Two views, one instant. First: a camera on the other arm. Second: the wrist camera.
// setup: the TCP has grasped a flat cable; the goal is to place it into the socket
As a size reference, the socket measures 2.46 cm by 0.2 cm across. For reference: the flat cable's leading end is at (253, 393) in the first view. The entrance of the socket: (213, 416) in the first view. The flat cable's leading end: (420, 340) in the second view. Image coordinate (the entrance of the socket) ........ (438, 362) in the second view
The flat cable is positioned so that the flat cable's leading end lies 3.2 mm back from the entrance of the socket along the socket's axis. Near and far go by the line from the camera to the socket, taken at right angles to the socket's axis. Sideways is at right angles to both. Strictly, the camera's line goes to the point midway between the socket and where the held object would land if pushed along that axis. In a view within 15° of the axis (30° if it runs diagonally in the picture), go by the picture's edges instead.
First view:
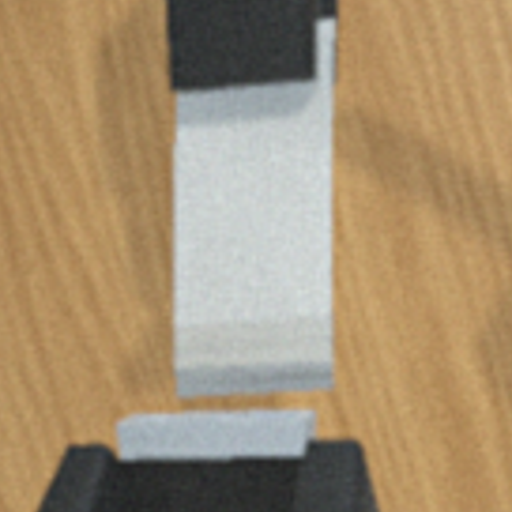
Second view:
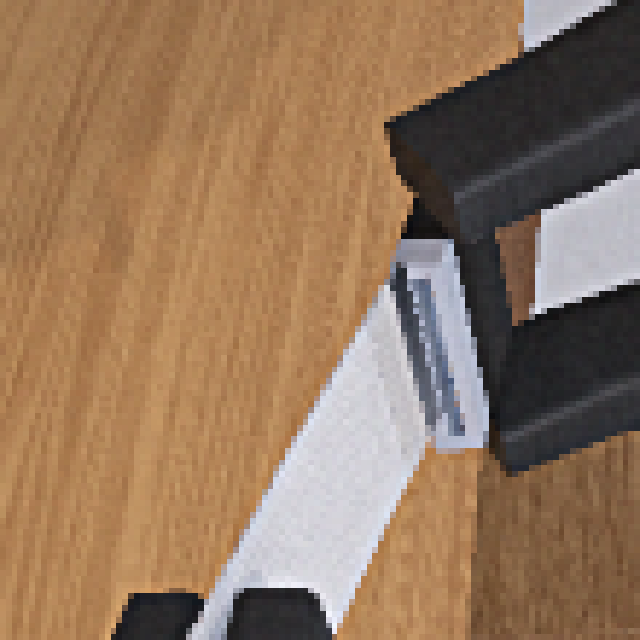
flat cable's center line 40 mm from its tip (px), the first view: (252, 114)
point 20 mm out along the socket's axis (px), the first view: (203, 275)
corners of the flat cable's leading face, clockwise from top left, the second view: (398, 261), (404, 262), (441, 412), (435, 412)
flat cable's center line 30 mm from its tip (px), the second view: (314, 543)
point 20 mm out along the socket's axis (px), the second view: (403, 487)
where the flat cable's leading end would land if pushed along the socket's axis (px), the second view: (426, 322)
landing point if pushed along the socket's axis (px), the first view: (255, 415)
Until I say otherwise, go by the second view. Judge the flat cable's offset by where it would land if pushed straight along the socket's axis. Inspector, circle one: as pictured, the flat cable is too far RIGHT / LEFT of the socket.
Left
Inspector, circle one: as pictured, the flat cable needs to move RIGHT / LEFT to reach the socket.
Right
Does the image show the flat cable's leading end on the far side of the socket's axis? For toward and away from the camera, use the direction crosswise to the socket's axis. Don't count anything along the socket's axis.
no
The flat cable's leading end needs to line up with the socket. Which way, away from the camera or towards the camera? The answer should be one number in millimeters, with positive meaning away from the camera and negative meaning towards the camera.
6
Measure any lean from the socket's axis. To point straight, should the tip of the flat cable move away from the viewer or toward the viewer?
away
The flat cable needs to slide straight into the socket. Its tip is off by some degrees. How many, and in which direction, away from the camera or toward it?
5 degrees, toward the camera.
